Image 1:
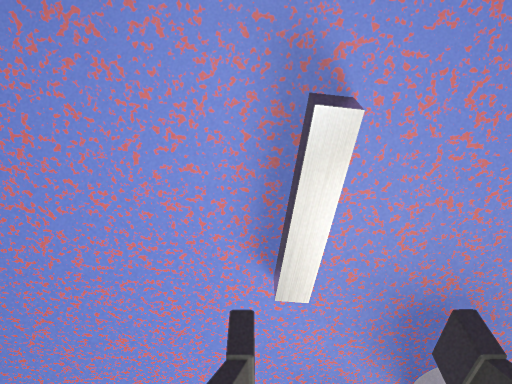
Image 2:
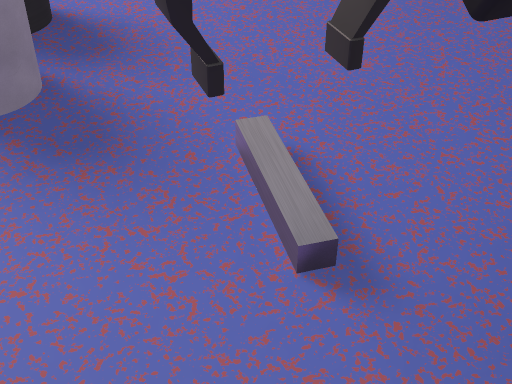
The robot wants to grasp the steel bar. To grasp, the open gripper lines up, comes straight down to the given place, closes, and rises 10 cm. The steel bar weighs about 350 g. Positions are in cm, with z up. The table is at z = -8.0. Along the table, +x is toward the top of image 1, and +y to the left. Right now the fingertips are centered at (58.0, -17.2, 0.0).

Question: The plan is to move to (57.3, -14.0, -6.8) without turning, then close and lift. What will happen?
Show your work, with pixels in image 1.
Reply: Open fingertips: (196, 225) and (316, 224)
Their height above the table: 1.2 cm
Way in: a finger hits the steel bar at (317, 249).
Answer: A finger hits the steel bar on the way in.

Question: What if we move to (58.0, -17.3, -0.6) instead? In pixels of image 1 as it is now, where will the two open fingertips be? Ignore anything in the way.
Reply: (255, 316) and (433, 316)

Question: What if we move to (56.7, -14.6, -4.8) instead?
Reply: (201, 259) and (332, 259)
